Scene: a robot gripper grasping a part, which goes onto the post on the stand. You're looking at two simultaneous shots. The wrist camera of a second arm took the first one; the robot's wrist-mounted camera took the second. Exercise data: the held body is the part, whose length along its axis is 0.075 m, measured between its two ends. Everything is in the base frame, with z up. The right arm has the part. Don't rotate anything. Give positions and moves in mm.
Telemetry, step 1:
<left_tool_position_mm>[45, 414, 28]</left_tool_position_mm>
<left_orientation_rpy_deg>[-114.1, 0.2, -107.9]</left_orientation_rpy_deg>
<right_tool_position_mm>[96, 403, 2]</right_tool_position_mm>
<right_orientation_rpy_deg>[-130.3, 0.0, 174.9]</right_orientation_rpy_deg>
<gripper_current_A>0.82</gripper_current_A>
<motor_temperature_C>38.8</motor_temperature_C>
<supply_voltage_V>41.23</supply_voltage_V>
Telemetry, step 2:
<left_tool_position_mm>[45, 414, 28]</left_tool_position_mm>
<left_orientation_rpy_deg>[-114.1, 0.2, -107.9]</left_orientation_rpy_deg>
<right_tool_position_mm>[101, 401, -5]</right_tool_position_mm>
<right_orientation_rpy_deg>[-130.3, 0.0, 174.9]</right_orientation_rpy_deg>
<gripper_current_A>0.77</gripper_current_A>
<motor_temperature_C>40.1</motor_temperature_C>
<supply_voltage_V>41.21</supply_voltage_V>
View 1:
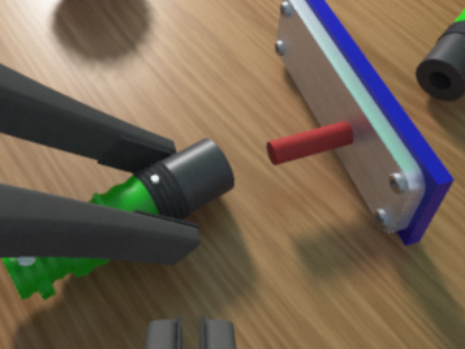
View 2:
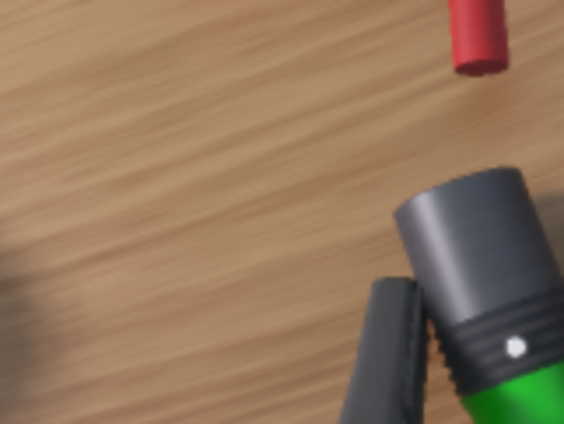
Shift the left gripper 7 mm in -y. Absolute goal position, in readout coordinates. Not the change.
[45, 407, 28]
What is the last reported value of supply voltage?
41.21 V
